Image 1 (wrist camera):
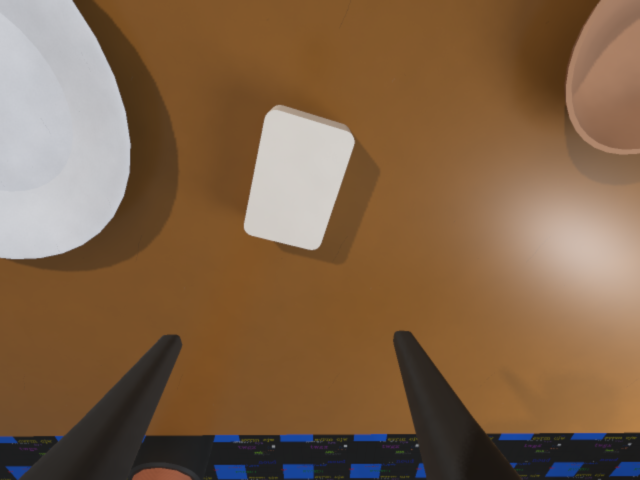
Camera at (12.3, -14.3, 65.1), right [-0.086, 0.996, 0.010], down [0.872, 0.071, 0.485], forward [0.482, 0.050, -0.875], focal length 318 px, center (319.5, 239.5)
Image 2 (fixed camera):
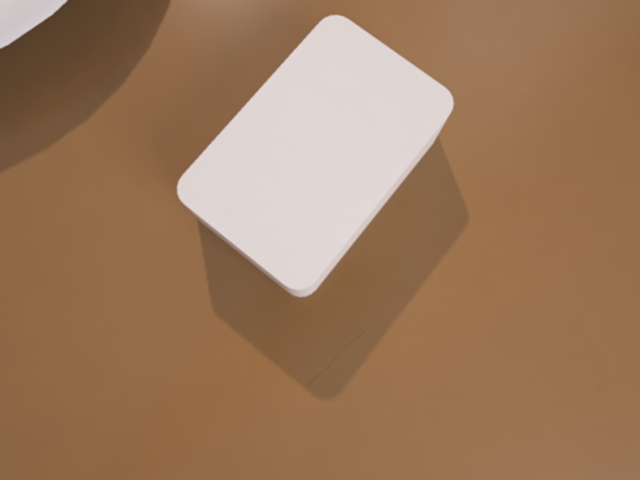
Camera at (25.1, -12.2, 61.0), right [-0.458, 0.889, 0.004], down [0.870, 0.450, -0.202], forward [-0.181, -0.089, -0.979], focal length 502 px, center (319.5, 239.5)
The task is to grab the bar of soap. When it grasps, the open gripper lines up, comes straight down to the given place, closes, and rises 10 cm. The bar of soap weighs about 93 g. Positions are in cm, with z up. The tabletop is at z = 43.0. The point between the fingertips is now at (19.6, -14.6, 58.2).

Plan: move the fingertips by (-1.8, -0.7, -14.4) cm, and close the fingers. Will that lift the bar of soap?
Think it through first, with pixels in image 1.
Open fingertips: (247, 157) and (343, 156)
Their height above the table: 0.8 cm
Way in: a finger hits the bar of soap at (345, 160).
Answer: No

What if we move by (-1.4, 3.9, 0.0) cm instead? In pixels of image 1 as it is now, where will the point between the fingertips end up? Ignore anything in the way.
(425, 309)

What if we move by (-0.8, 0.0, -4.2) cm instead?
(296, 247)

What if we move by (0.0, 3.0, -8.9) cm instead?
(355, 219)

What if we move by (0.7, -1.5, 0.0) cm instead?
(236, 352)
